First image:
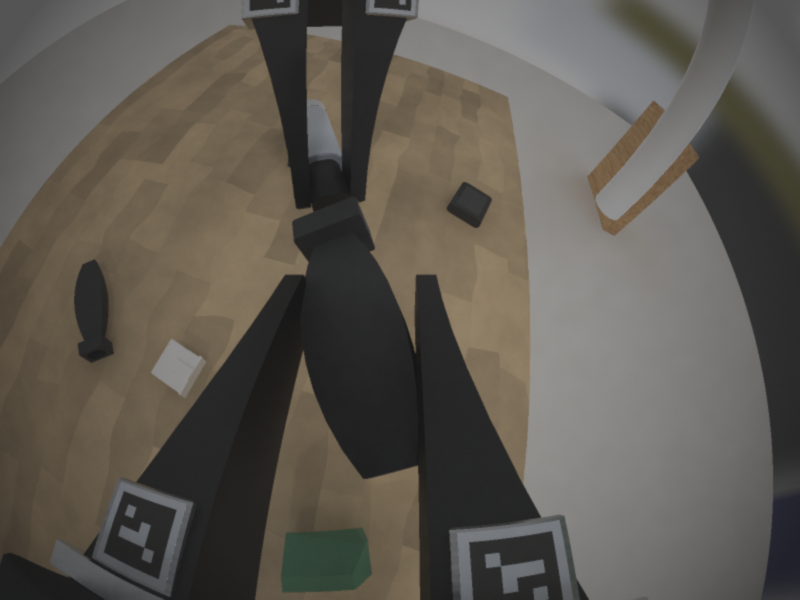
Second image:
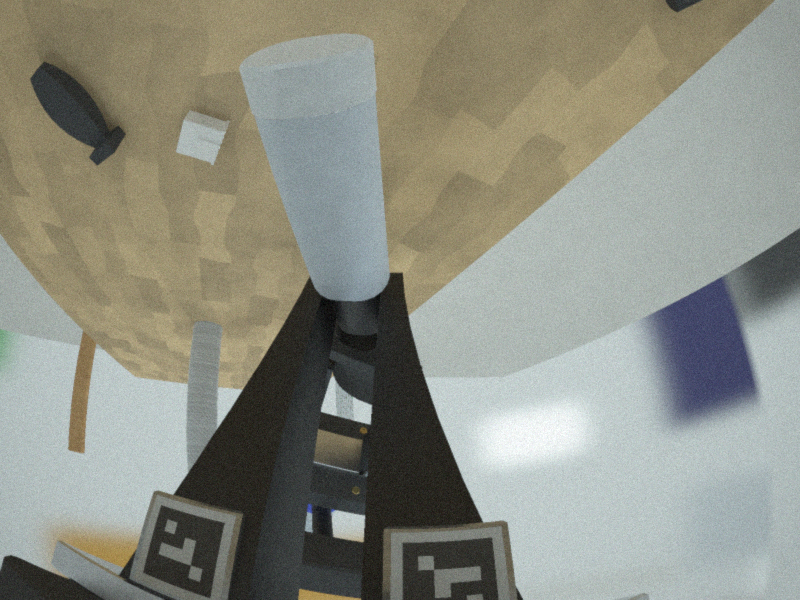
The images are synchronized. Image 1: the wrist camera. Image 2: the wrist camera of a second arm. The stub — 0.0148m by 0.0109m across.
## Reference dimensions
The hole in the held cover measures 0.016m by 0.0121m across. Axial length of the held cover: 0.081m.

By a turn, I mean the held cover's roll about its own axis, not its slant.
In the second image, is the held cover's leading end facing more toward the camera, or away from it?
Toward

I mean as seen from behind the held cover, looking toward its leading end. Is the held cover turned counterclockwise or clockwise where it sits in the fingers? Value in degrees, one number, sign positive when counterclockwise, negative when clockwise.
12

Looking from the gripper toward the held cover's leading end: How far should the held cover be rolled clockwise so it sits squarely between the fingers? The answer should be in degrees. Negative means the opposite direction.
12

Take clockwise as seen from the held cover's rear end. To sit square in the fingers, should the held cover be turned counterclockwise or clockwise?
Clockwise

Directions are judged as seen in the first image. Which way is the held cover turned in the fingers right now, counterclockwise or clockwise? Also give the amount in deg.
Counterclockwise, 12°
